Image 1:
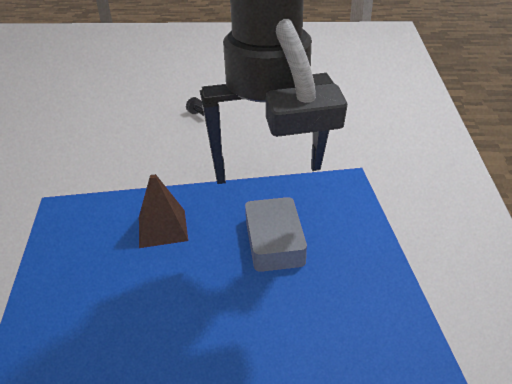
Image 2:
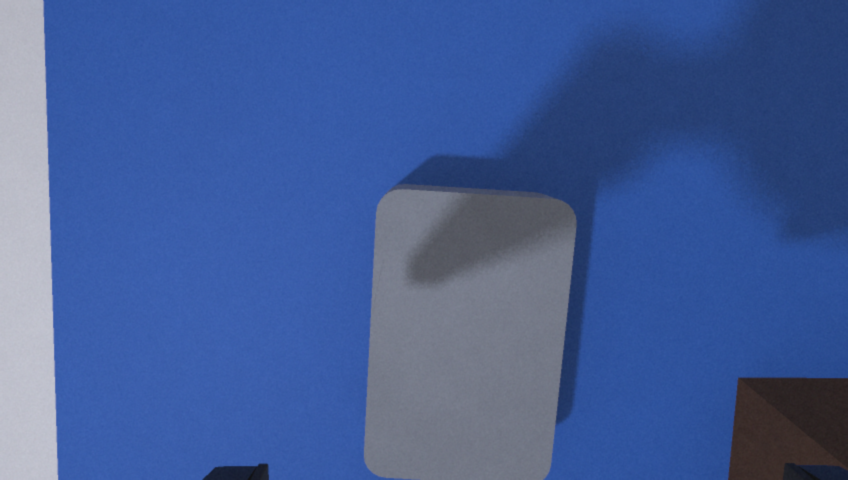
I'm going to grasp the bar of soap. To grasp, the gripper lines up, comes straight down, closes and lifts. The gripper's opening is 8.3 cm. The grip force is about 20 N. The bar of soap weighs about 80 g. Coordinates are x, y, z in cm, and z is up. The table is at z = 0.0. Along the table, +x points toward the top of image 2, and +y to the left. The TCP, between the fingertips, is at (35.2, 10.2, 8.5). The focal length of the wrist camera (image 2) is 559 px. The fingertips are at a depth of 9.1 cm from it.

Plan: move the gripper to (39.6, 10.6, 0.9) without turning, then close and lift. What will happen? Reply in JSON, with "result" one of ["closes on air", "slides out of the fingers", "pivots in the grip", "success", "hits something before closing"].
{"result": "slides out of the fingers"}

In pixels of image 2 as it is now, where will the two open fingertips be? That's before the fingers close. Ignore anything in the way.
(320, 182) and (612, 182)

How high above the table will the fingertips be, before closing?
0.9 cm
